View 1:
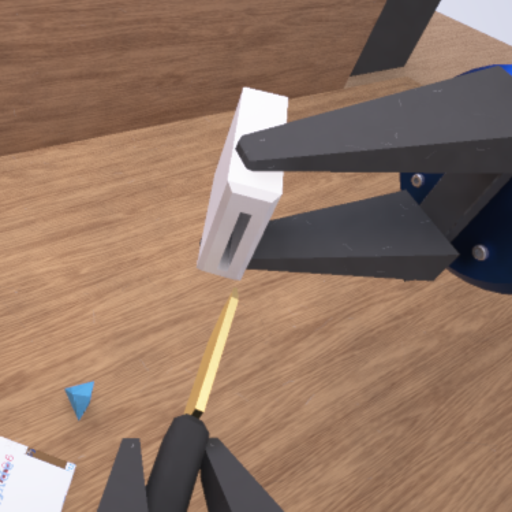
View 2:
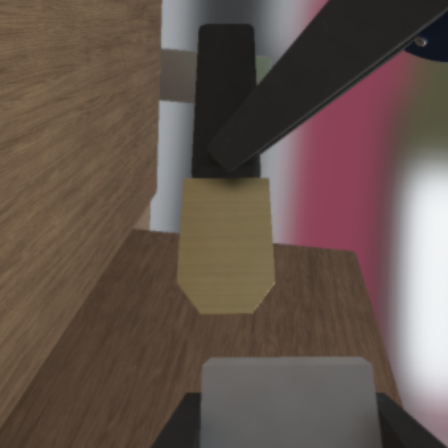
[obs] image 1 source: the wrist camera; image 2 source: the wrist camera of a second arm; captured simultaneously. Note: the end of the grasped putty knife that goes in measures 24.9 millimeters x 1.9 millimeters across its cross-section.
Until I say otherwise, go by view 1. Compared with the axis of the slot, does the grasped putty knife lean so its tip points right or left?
right

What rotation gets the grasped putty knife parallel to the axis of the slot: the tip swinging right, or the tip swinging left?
left

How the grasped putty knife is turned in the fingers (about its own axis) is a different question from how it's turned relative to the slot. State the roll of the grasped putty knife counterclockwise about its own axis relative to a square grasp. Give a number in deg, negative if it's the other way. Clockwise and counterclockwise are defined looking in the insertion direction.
-8

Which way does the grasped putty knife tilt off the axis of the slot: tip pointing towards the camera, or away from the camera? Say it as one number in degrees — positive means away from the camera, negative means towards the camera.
+1

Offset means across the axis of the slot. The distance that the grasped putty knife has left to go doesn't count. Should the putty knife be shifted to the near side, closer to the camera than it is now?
Yes

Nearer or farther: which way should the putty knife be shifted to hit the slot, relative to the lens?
Nearer
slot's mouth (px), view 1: [233, 243]
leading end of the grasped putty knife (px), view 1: [229, 299]
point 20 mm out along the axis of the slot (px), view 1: [224, 302]
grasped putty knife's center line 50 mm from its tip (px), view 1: [171, 476]
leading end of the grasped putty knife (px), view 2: [226, 314]
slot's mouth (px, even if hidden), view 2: [276, 359]
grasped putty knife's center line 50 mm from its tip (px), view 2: [226, 149]
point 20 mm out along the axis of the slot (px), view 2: [273, 276]
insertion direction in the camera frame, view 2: [0.01, 0.88, -0.48]
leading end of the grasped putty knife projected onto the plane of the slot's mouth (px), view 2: [225, 358]
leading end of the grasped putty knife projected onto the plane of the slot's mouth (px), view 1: [233, 272]
